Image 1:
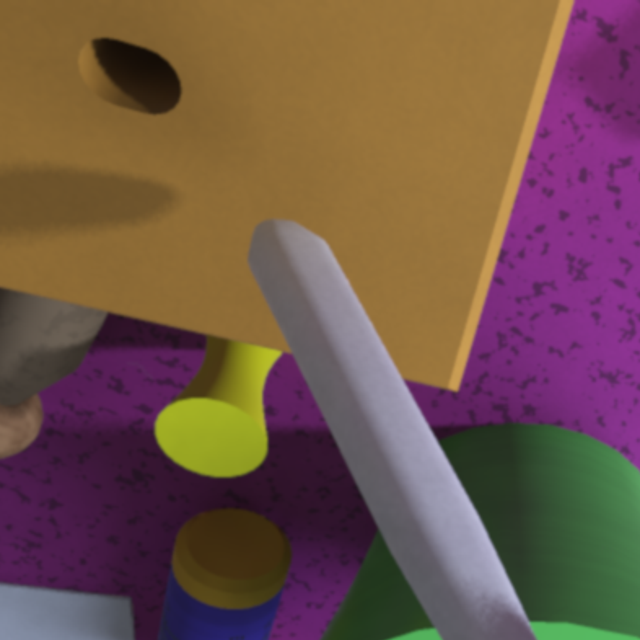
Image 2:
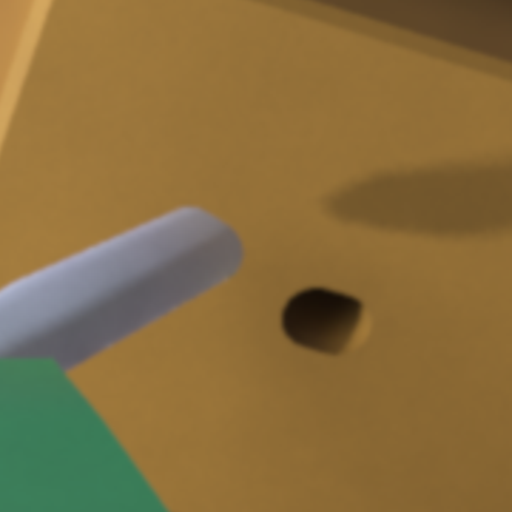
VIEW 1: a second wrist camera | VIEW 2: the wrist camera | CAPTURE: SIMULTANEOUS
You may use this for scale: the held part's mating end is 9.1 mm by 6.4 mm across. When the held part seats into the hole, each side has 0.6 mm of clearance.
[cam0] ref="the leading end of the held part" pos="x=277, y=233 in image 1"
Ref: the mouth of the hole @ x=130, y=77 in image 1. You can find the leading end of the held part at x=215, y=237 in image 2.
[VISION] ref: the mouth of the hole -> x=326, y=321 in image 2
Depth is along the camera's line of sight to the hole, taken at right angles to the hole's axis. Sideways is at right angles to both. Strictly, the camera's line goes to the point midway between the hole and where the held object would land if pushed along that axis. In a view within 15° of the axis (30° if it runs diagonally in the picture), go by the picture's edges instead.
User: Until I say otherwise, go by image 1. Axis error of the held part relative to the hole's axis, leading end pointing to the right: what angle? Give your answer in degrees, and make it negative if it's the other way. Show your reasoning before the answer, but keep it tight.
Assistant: Leading end at x=277, y=233
50 mm back along its center line: x=458, y=578
If it were straight, that would be at x=165, y=570
The difference has a component of 273.7 px to the right
At about 11.76 px/mm, that's 273.7 / 11.76 = 23.3 mm
Its rear end leans asin(23.3 / 50) = 28° that way, so its leading end points to the left
Answer: -28
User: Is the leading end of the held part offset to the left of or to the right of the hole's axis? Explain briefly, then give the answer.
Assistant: Leading end at x=277, y=233, hole at x=130, y=77
Gap along the axis ≈ 8.8 mm
Pushed straight in, it lands at x=290, y=193
Its miss has a component of 193.8 px to the right
Scale that way ≈ 10.0 px/mm
Offset = 193.8 / 10.0 = 19.4 mm
Answer: Right
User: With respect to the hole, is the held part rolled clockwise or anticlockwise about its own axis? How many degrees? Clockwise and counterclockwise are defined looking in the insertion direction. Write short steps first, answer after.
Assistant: Across its leading end, its midline runs from x=253, y=231 to x=300, y=235
Matched to the hole, that would run from x=252, y=234 to x=301, y=233
So it's rolled about 7° clockwise
Answer: Clockwise, 7°
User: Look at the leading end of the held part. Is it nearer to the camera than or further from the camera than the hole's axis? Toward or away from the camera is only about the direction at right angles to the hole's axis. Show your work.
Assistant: Image 1: leading end at x=277, y=233, hole at x=130, y=77
Image 2: leading end at x=215, y=237, hole at x=326, y=321
Let g be the gap along the axis, d the offset away from image 1's camera, and s the offset to the right in image 1
s ≈ 19.4 mm
In image 1 it looks 5.4 mm out along the axis: 0.52 g + 0.85 d - 0.12 s = 5.4
In image 2 it looks -12.3 mm out along the axis: 0.45 g - 0.48 d - 0.75 s = -12.3
Solving: g = 8.9 mm, d = 3.7 mm
Answer: Further
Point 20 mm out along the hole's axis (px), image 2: x=359, y=403
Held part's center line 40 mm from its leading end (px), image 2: x=63, y=314
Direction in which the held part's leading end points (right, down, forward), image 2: [0.48, -0.14, 0.87]
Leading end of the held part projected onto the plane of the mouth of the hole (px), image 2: x=206, y=207
